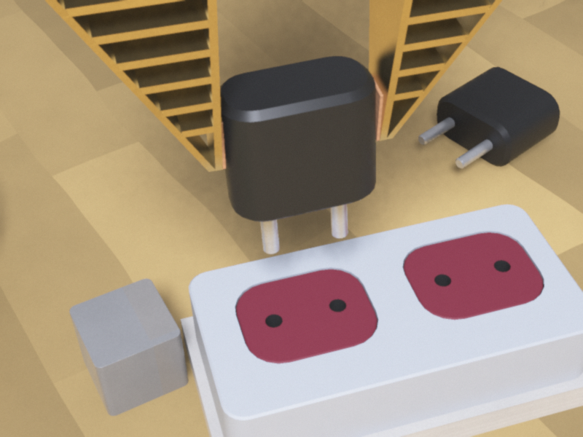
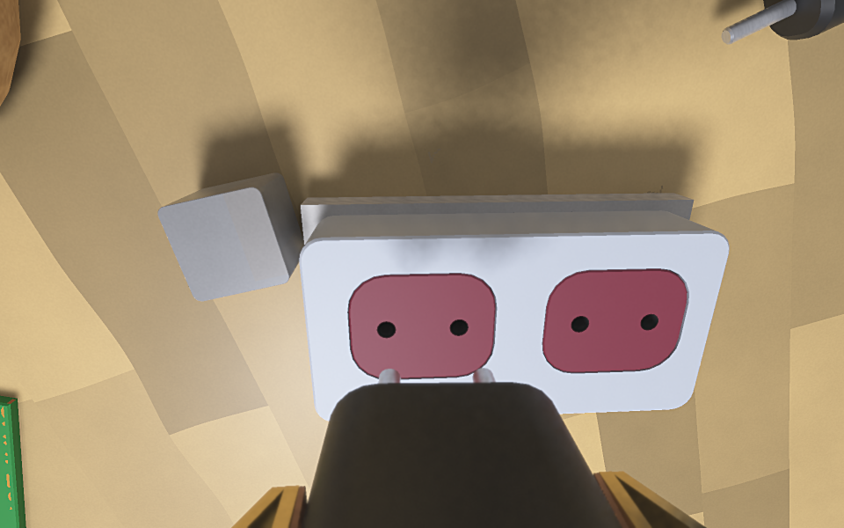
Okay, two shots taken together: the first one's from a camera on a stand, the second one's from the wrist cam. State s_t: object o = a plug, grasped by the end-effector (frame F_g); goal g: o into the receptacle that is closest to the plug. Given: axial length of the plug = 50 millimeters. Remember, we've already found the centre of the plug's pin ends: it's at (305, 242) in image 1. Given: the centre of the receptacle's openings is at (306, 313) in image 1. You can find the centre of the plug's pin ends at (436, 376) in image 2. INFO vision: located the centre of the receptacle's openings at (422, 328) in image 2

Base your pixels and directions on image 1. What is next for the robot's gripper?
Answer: Tilt the plug's rear end 2° to the right and 3° toward the viewer, pivoting on its leading end. Shift the plug 3.0 mm toward the viewer. Then slide it straight in.
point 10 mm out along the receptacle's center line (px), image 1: (305, 289)
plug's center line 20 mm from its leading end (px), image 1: (301, 183)
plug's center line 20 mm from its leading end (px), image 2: (445, 442)
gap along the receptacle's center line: 25.5 mm
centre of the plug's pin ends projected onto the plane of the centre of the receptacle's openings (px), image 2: (427, 318)
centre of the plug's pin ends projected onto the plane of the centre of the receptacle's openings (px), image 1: (307, 305)
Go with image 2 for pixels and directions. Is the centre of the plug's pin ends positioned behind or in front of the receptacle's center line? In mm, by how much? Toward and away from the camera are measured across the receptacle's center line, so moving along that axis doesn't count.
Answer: in front, 2.6 mm
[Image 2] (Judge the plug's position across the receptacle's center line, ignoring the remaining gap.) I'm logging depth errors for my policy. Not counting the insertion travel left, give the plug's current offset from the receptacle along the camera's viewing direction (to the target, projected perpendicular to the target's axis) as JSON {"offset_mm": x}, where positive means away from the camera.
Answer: {"offset_mm": -2.6}
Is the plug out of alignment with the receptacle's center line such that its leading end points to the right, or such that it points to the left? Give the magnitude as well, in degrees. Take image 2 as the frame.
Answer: right, 1°
